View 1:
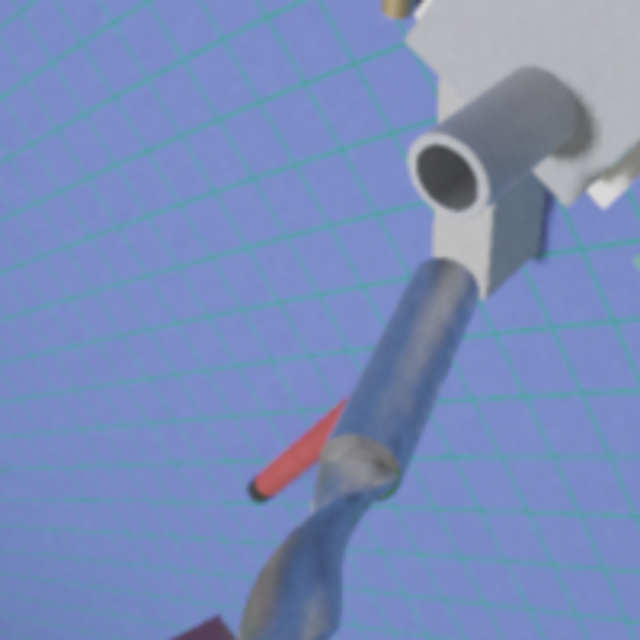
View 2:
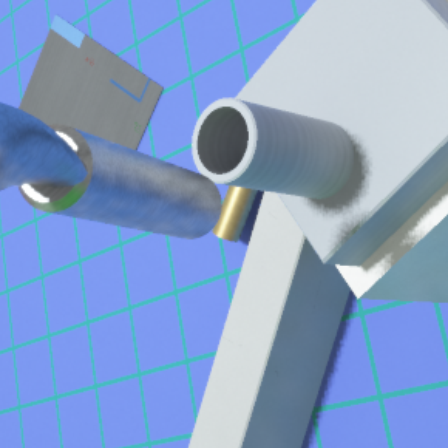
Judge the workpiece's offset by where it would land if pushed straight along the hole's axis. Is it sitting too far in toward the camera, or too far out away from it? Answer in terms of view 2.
Too far in toward the camera

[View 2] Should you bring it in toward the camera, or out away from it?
Out away from it

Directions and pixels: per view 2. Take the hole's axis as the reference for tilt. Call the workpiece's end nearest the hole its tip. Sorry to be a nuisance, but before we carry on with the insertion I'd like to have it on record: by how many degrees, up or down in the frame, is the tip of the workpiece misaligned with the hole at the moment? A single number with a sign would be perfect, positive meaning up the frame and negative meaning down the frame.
-4°

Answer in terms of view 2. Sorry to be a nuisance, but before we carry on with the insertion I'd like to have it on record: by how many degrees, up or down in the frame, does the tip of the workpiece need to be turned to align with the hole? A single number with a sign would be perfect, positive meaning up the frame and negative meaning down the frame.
+4°

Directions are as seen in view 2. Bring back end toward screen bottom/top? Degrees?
Toward screen bottom, 4°

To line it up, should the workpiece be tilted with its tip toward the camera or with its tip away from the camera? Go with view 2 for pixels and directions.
Tilt it 21° with its tip toward the camera.

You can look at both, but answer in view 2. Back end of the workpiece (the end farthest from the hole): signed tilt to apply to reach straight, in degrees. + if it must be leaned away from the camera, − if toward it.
21°

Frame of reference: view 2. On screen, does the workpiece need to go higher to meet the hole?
Yes
